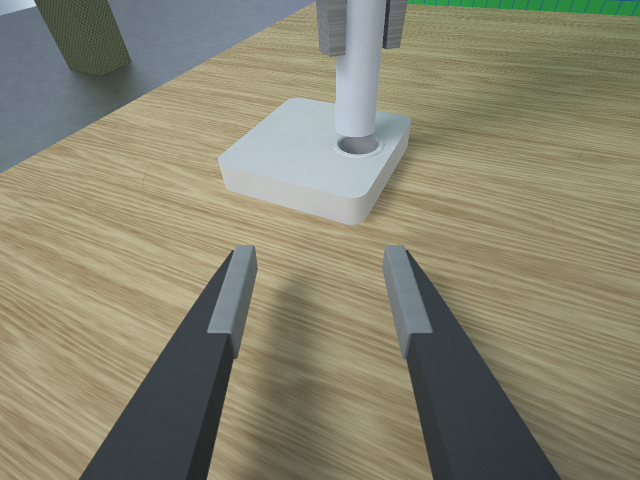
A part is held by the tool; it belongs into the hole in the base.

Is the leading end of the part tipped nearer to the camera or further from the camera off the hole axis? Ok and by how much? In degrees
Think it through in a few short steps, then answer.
Leading end at (355, 128)
50 mm back along its center line: (360, 27)
If it were straight, that would be at (357, 29)
The difference has a component of 2.7 px further from the camera
At about 0.62 px/mm, that's 2.7 / 0.62 = 4.4 mm
Its back end leans asin(4.4 / 50) = 5° that way, so its leading end points nearer to the camera
So: Nearer, 5°
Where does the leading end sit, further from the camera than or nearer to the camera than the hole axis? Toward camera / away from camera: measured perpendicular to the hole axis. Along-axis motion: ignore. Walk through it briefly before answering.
Leading end at (355, 128), hole at (358, 142)
Gap along the axis ≈ 7.5 mm
Pushed straight in, it lands at (354, 140)
Its miss has a component of 2.1 px further from the camera
Scale that way ≈ 0.89 px/mm
Offset = 2.1 / 0.89 = 2.4 mm
So: Further
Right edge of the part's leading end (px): (374, 129)
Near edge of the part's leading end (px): (354, 137)
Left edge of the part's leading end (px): (335, 128)
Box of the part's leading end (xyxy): [335, 121, 374, 137]
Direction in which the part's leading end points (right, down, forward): [0.01, 0.76, 0.65]
